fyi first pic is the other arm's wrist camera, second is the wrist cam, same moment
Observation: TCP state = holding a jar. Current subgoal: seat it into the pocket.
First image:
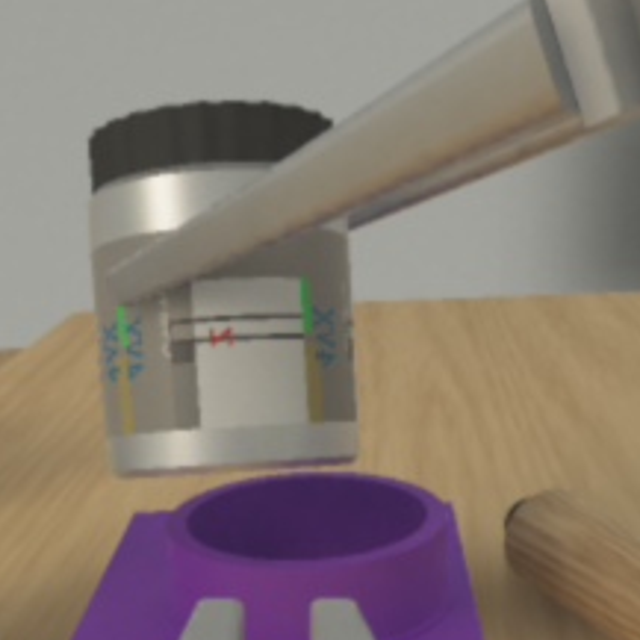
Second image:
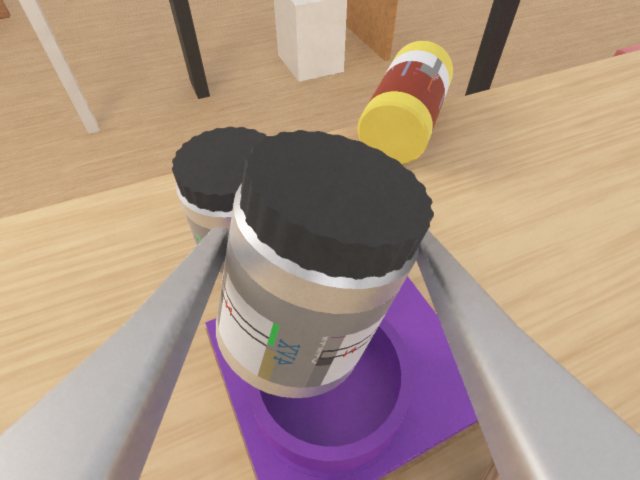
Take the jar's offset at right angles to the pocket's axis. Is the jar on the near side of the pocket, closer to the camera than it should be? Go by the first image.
Yes

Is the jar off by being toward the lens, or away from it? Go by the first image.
Toward the lens, 9.2 mm.

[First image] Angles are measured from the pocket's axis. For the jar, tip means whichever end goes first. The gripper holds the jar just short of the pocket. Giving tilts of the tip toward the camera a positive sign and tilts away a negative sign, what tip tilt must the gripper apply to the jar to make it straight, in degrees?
-17°

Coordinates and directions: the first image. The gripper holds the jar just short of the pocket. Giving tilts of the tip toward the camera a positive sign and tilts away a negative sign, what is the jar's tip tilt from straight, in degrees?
+17°
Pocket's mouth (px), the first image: [306, 514]
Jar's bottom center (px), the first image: [235, 471]
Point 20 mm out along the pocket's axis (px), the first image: [302, 437]
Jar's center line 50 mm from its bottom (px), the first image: [220, 253]
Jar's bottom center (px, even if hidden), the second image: [289, 330]
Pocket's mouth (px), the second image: [329, 368]
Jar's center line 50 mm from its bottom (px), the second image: [320, 242]
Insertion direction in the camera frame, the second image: [0.00, 0.64, 0.77]
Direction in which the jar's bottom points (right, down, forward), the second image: [-0.25, 0.73, 0.64]
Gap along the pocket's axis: 15.2 mm
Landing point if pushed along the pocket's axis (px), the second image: [291, 347]
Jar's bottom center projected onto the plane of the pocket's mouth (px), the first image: [239, 531]

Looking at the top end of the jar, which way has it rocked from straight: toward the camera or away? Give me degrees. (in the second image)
Away from the camera, 8°

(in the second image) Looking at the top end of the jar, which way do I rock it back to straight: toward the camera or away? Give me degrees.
Toward the camera, 8°

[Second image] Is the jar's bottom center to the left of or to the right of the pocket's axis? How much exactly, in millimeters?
Left, 15.8 mm

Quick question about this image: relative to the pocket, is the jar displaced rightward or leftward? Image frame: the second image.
It's displaced leftward.
